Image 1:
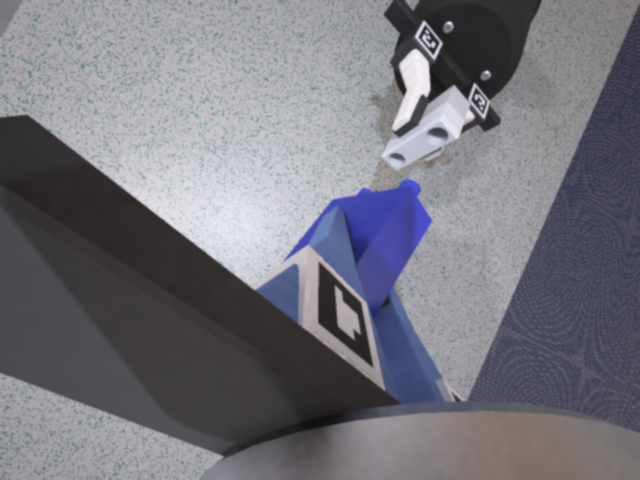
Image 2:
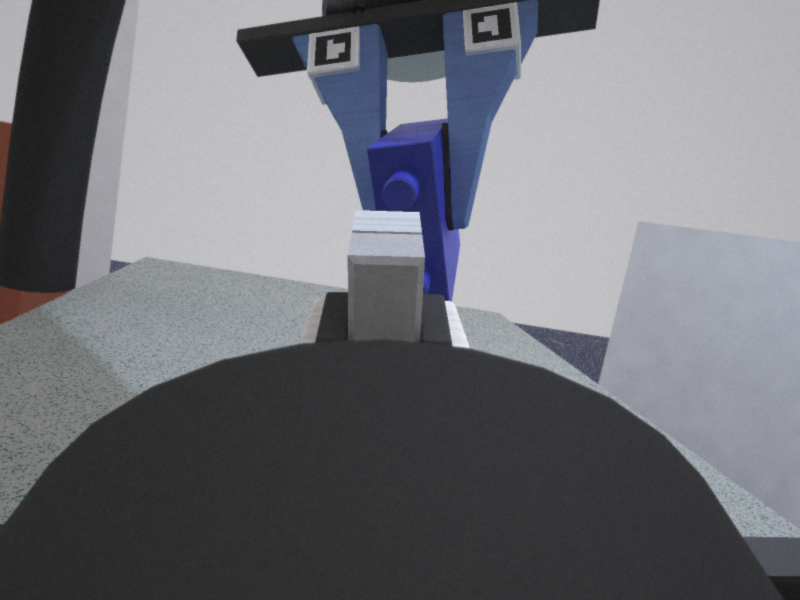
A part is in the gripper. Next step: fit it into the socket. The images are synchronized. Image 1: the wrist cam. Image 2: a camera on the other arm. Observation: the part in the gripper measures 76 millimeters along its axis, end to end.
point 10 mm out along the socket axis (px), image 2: (385, 277)
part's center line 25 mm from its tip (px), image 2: (416, 219)
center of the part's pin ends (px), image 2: (405, 244)
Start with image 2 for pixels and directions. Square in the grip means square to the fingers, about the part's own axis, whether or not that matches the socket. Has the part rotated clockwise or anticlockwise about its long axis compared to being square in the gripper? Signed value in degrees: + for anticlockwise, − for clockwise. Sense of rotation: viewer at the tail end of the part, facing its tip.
0.0
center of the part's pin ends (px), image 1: (387, 190)
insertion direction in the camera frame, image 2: [0.01, 0.43, -0.90]
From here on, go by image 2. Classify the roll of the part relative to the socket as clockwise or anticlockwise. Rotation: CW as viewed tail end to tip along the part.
clockwise
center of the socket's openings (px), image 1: (414, 149)
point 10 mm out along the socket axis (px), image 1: (408, 164)
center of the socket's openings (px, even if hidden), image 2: (385, 297)
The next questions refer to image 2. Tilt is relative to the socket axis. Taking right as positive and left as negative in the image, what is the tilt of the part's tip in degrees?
-8.3°
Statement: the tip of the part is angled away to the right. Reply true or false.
false
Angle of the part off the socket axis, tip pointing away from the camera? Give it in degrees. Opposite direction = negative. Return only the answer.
-4.8
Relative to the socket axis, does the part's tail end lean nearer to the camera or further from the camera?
further
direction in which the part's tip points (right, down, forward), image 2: [-0.13, 0.36, -0.92]
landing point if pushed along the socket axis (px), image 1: (409, 142)
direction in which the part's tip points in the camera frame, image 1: [0.58, -0.75, 0.31]
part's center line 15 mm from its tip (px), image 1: (370, 214)
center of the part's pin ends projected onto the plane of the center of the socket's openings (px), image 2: (407, 297)
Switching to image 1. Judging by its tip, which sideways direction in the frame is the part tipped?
Right
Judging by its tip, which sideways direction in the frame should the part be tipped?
Left
